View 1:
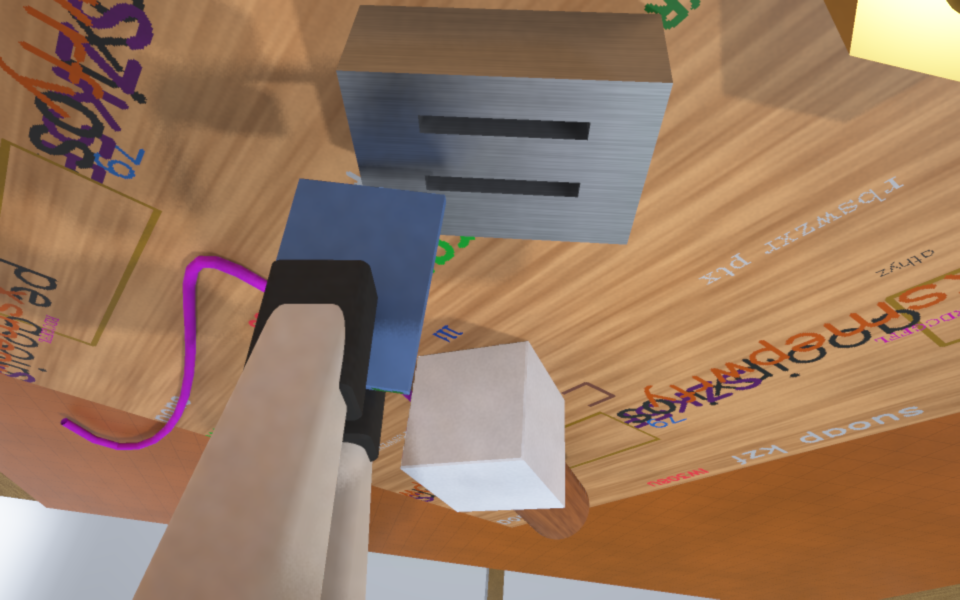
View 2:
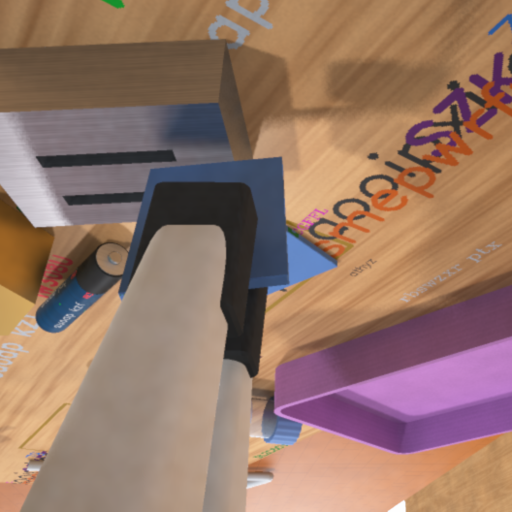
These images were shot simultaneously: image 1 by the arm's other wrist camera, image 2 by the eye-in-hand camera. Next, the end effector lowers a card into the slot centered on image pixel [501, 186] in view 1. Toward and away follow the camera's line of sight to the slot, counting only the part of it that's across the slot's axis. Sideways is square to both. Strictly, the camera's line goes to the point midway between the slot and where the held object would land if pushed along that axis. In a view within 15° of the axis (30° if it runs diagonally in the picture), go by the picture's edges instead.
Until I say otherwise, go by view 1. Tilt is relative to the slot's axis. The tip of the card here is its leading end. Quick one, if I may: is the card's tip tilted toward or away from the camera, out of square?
Toward
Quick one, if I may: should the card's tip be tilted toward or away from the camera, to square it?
Away
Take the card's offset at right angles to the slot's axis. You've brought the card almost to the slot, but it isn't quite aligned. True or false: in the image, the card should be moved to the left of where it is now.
False
